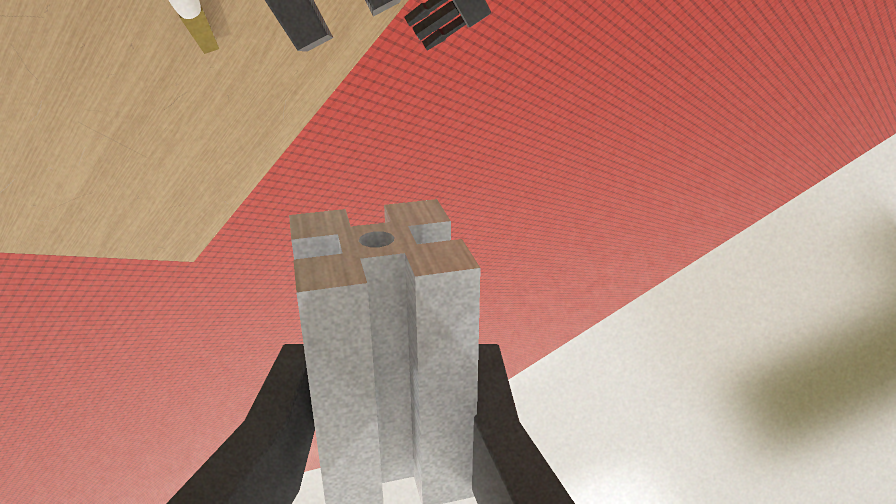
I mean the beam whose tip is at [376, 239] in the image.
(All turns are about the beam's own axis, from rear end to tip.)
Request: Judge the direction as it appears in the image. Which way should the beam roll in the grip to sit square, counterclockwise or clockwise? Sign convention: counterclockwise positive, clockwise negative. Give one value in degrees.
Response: -14
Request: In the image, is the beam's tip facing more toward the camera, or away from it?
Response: Toward
